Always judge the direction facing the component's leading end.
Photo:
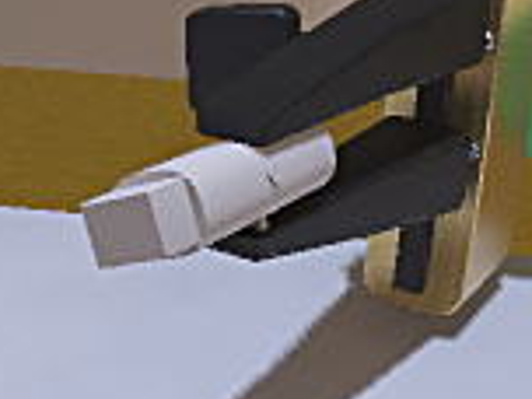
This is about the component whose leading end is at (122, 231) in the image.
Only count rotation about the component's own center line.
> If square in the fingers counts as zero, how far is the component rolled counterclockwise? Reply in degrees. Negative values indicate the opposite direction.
22
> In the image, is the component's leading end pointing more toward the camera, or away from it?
toward
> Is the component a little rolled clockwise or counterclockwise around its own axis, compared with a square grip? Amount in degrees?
22° counterclockwise
